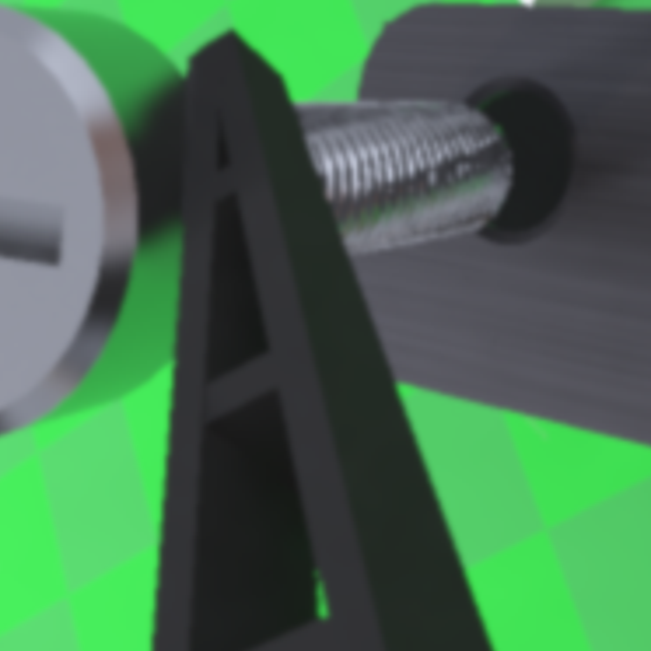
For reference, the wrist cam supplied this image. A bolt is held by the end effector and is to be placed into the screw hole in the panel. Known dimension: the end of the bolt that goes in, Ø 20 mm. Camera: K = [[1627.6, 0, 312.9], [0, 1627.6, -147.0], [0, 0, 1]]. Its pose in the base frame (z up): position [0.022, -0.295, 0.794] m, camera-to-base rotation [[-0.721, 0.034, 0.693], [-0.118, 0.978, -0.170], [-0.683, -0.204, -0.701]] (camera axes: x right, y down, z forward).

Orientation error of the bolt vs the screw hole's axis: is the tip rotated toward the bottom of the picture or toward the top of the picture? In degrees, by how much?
4° up
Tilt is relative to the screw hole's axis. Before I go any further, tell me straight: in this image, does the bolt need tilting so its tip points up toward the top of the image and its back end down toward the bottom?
No
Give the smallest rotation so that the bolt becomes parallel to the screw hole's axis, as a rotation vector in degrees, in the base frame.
[4, 18, 0]
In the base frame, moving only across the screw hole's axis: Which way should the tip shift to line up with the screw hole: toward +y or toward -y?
-y
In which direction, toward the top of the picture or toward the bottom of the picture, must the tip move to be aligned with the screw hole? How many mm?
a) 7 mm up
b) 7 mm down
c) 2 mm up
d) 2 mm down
c
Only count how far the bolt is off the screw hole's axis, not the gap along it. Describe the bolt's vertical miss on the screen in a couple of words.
Too far down
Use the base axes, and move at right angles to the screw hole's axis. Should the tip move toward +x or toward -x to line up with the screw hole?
-x
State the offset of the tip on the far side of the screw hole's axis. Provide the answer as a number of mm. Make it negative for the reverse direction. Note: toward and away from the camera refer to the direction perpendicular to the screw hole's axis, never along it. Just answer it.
8
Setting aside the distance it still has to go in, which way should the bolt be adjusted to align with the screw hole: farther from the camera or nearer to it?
Nearer
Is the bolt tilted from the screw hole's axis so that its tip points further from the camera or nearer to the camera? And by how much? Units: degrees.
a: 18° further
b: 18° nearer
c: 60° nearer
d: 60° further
a
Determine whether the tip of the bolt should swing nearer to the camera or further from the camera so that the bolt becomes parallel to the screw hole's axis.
Nearer
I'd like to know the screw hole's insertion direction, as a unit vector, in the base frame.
[0.00, 0.00, -1.00]
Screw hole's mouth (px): (509, 159)
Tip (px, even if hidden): (453, 166)
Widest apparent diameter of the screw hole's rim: 143 px
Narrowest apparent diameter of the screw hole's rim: 113 px
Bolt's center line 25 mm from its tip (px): (388, 173)
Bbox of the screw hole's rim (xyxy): [453, 88, 567, 231]
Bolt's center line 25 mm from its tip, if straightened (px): (345, 154)
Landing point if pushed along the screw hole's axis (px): (465, 167)
